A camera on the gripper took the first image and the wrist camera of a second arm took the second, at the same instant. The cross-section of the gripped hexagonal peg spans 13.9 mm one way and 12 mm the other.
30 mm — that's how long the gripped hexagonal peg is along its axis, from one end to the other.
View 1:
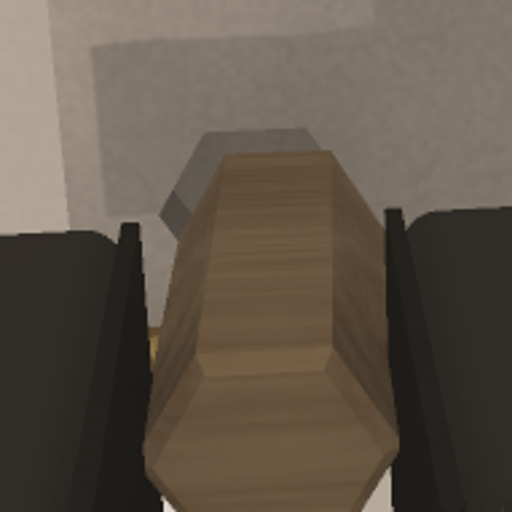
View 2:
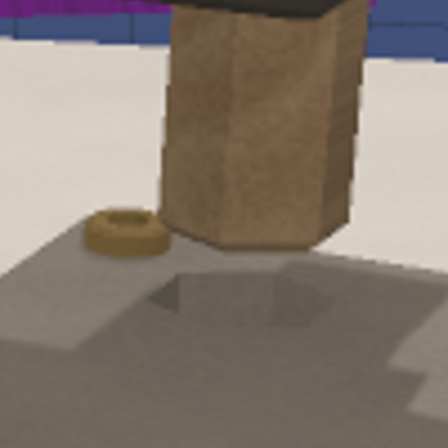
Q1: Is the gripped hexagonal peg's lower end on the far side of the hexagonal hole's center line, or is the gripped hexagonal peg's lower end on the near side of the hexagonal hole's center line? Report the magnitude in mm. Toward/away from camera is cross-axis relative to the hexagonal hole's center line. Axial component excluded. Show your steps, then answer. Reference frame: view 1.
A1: View 1: tip at (282, 228), hexagonal hole at (259, 209)
View 2: tip at (252, 232), hexagonal hole at (242, 299)
Let g be the gap along the axis, d the offset away from view 1's camera, and s the offset to the right in view 1
s ≈ 1.6 mm
In view 1 it looks 1.3 mm out along the axis: 0.39 g + 0.92 d - 0.02 s = 1.3
In view 2 it looks 4.9 mm out along the axis: 0.95 g + 0.11 d - 0.31 s = 4.9
Solving: g = 5.8 mm, d = -1.0 mm
=> near side, 1.0 mm

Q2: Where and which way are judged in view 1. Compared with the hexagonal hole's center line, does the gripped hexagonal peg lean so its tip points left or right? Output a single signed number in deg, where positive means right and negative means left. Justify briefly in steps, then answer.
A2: Tip at (282, 228)
20 mm back along its center line: (274, 368)
If it were straight, that would be at (288, 367)
The difference has a component of 13.6 px left
At about 17.62 px/mm, that's 13.6 / 17.62 = 0.8 mm
Its back end leans asin(0.8 / 20) = 2° that way, so its tip points right
=> 2

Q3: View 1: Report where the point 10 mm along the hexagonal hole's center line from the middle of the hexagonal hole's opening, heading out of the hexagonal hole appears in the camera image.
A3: (260, 268)

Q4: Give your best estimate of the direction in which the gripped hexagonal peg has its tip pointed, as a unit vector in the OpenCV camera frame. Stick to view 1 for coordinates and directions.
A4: [-0.14, -0.35, 0.93]

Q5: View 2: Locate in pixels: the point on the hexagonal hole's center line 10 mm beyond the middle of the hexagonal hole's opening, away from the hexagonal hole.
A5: (251, 169)

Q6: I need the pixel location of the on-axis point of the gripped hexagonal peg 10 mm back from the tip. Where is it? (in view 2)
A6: (263, 98)

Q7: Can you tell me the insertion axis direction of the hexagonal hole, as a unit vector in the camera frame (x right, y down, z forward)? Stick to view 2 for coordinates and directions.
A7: [0.01, 0.93, 0.36]

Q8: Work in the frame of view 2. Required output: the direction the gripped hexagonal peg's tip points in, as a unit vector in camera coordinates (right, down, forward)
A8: [-0.01, 0.94, 0.33]

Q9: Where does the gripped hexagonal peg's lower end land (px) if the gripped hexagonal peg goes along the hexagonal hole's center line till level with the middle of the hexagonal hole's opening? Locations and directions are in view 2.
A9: (246, 307)

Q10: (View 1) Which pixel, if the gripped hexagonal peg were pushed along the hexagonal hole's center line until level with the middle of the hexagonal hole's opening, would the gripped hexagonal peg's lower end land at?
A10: (281, 196)
